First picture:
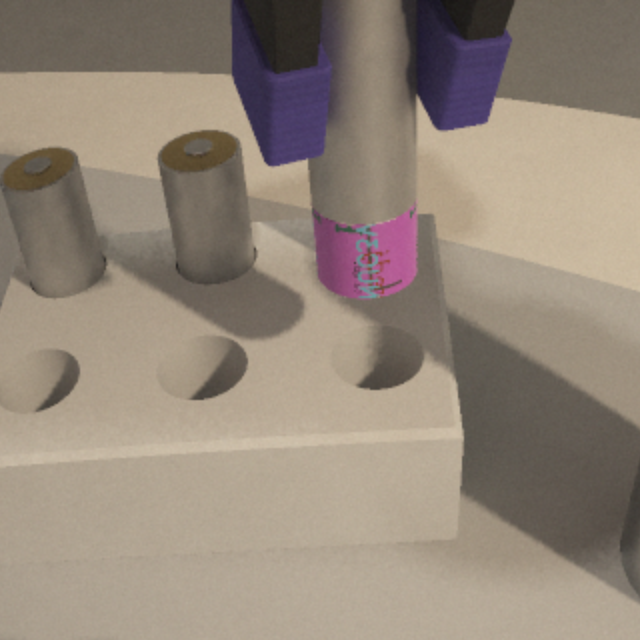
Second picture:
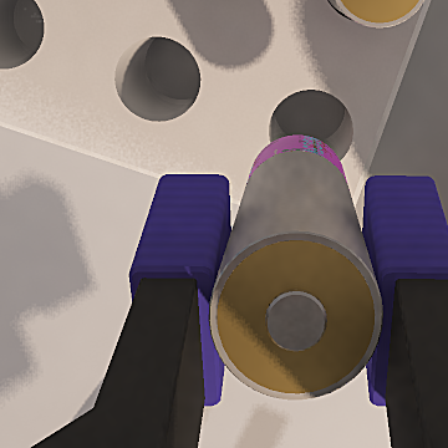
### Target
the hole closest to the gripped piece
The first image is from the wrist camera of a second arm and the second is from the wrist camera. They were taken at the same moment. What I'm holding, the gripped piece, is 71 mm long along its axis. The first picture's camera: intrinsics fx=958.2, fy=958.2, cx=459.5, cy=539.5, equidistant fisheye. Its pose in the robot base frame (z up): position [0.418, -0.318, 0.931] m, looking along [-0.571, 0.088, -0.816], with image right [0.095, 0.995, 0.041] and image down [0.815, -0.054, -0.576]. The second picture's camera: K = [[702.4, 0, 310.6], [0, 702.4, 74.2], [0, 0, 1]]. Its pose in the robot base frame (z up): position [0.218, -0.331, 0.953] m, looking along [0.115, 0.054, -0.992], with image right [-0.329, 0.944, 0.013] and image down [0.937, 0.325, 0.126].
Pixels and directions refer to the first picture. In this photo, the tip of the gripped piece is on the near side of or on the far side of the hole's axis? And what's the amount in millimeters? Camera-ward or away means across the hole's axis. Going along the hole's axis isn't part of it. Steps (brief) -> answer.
Tip at (367,270), hole at (377,356)
Gap along the axis ≈ 30.9 mm
Pushed straight in, it lands at (371,373)
Its miss has a component of 16.7 px to the near side
Scale that way ≈ 2.96 px/mm
Offset = 16.7 / 2.96 = 5.6 mm
So: near side, 5.6 mm

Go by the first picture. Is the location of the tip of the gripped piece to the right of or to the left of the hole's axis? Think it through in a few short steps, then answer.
Tip at (367,270), hole at (377,356)
Gap along the axis ≈ 30.9 mm
Pushed straight in, it lands at (371,373)
Its miss has a component of 6.7 px left
Scale that way ≈ 4.26 px/mm
Offset = 6.7 / 4.26 = 1.6 mm
So: left

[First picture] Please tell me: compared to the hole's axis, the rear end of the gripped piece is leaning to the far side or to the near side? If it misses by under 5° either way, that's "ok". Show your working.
If it were straight, the gripped piece would be seen about 51° from end-on
It's seen about 54° from end-on
Its rear end leans 54 - 51 = 3° to the far side, so its tip points to the near side
So: ok
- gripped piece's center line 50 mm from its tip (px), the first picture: (358,51)
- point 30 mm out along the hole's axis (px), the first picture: (374,256)
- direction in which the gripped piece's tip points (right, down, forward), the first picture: [-0.02, 0.61, 0.79]
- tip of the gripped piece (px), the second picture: (297,182)
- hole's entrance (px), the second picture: (311,131)
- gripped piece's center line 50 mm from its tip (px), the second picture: (296,260)
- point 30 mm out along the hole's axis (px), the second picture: (312,159)
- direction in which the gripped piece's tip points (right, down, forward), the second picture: [-0.02, -0.08, 1.00]
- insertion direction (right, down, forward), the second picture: [-0.01, -0.13, 0.99]
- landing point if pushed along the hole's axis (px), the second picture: (298,149)
